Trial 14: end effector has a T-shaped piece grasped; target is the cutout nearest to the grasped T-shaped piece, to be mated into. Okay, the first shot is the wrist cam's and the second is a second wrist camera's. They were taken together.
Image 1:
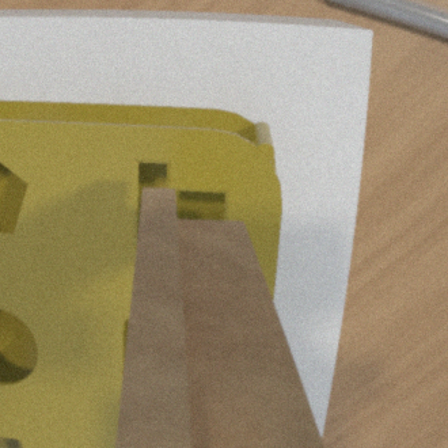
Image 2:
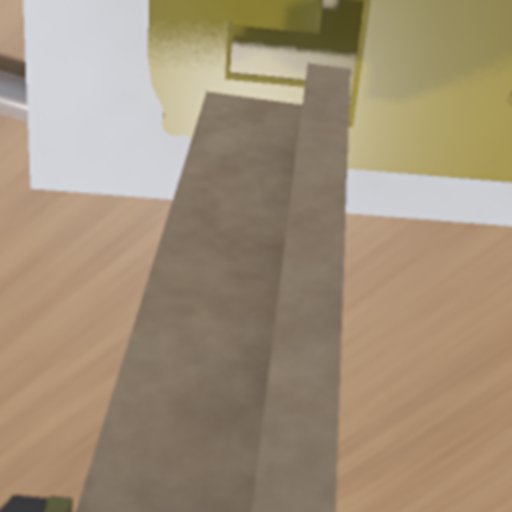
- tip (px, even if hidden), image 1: [192, 236]
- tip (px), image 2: [274, 123]
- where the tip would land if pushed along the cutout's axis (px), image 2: [268, 65]
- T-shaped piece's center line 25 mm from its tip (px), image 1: [197, 278]
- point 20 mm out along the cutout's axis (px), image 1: [173, 233]
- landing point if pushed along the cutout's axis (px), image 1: [199, 201]
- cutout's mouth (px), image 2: [295, 57]
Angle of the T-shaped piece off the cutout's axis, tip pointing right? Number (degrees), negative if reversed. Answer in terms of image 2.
6.4
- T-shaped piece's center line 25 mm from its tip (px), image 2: [262, 193]
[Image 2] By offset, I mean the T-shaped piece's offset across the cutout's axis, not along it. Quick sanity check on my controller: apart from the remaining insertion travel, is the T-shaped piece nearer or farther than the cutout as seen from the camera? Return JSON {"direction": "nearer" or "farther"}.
{"direction": "farther"}
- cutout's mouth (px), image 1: [180, 208]
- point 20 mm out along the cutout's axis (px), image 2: [301, 98]
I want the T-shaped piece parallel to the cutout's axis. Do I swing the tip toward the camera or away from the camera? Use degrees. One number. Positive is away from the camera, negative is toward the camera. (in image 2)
0.3
